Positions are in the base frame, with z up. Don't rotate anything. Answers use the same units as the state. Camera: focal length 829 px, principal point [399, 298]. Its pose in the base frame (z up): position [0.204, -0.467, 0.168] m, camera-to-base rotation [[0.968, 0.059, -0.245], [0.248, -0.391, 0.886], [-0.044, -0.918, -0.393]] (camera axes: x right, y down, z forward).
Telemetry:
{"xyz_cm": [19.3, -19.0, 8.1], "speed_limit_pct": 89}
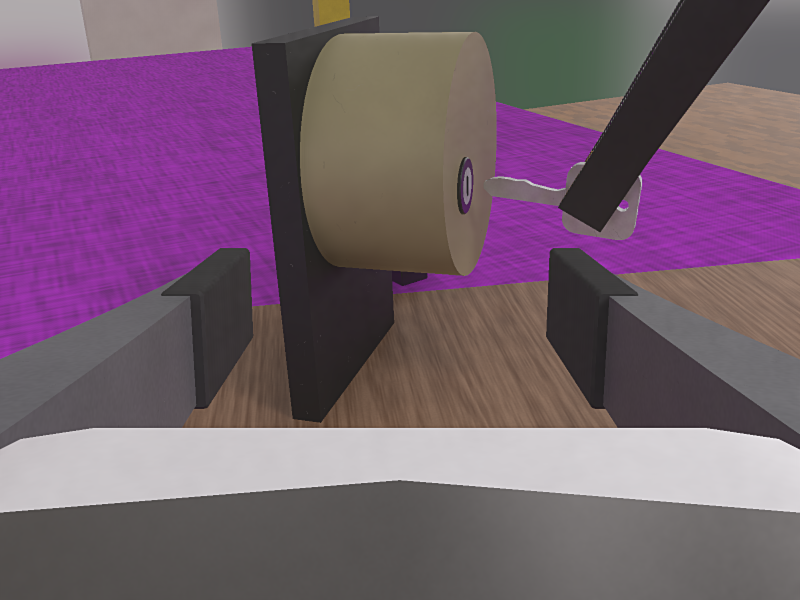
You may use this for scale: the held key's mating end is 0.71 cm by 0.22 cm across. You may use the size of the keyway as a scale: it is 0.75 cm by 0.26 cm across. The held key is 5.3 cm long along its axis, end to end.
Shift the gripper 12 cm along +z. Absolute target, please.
[19.3, -19.0, 20.1]
